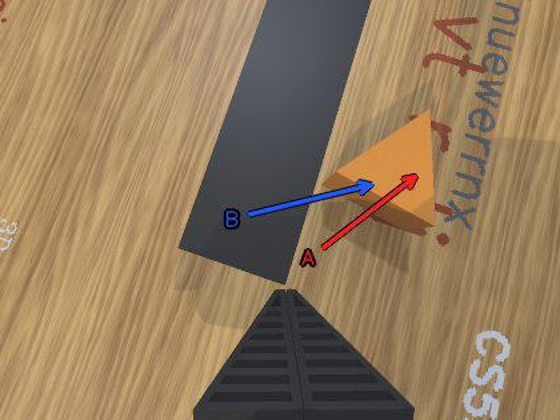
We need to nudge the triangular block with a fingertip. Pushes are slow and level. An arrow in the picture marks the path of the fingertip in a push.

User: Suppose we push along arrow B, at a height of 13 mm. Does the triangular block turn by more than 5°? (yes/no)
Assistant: yes
